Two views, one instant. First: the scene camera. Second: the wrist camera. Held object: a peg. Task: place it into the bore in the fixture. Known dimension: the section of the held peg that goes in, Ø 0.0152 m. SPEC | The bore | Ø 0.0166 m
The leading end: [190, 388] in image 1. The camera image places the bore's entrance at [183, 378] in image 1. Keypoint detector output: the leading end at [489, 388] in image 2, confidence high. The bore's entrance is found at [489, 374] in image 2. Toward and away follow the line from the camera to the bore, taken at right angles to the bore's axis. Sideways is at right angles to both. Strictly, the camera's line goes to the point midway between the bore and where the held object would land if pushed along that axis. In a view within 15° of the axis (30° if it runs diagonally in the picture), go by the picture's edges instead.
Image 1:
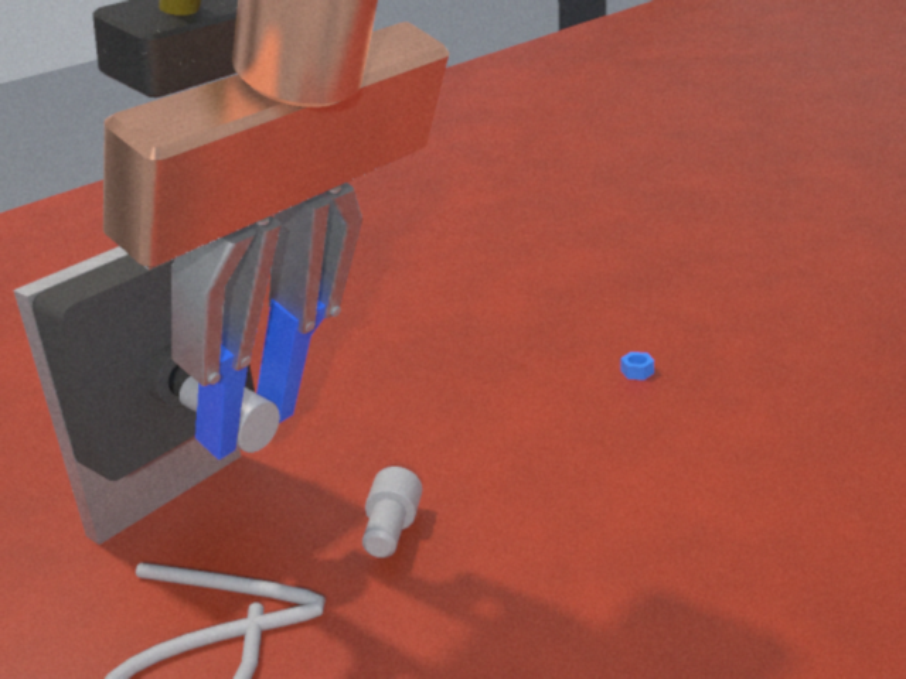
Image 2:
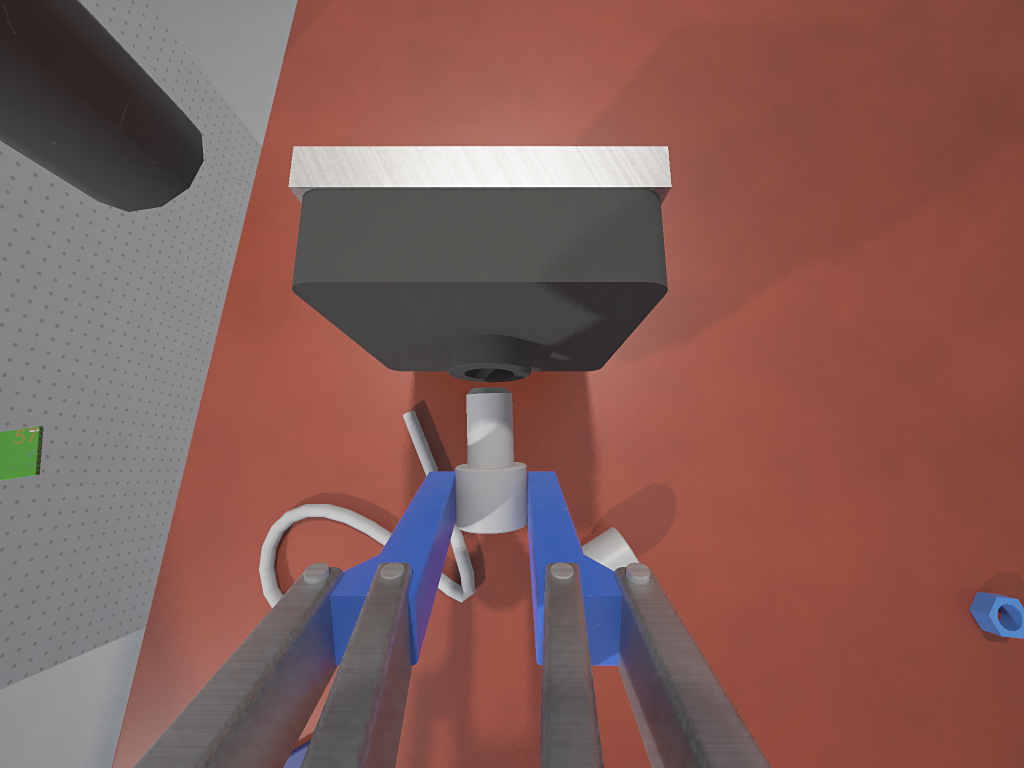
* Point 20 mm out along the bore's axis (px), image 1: [212, 391]
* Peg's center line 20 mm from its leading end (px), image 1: [221, 405]
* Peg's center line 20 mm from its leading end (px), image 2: [490, 448]
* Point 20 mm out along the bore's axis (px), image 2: [488, 435]
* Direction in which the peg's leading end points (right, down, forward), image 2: [-0.03, -1.00, 0.09]
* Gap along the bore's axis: 4.0 mm
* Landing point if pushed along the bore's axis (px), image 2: [489, 376]
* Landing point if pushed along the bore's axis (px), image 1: [184, 385]

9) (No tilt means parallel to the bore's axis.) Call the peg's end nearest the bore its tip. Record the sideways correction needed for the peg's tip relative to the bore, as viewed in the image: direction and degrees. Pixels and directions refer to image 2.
Right, 2.1°

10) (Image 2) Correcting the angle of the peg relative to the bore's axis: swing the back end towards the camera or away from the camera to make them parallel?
Towards

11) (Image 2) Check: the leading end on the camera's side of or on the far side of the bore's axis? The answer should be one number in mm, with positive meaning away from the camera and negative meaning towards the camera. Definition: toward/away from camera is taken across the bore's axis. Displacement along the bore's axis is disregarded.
3.6

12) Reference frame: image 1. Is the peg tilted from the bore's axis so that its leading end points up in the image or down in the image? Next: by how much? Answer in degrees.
3.7 degrees up

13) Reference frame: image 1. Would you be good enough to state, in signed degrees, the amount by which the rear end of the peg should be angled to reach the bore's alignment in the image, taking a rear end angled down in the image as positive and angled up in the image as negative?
-3.7°
